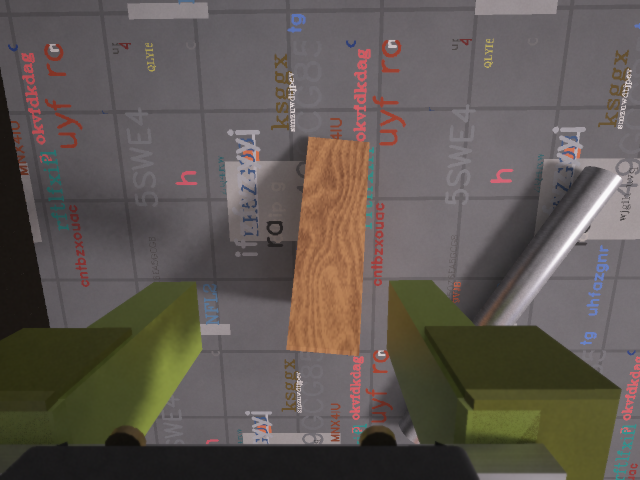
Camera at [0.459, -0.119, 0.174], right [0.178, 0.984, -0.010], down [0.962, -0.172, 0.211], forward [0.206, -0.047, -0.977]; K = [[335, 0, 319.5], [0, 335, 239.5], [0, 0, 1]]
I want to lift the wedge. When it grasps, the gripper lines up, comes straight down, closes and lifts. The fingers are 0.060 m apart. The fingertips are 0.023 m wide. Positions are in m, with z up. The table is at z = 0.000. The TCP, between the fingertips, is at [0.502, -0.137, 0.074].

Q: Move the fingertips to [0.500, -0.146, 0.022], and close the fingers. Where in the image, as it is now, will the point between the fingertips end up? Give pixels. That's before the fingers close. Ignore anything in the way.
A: [282, 265]

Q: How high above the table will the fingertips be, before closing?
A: 0.022 m

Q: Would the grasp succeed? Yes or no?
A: No
